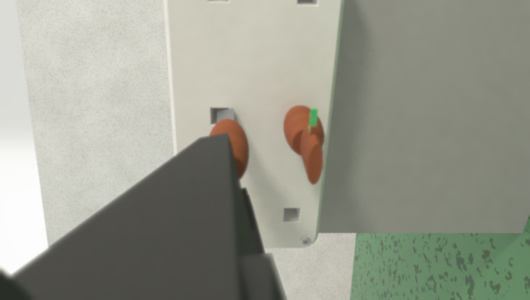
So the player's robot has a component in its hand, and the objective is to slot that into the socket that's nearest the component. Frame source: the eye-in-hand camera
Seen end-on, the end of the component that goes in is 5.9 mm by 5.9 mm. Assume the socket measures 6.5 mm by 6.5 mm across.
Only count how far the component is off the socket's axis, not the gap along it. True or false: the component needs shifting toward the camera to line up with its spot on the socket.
False

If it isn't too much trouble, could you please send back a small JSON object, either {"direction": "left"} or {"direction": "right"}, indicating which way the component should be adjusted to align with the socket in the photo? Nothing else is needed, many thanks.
{"direction": "left"}

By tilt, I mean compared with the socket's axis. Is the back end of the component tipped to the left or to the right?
right

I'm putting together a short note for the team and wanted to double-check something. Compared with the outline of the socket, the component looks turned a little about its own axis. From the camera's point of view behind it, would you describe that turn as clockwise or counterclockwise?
Counterclockwise

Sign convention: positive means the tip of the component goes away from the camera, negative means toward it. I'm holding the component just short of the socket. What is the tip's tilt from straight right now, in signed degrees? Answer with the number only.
-7
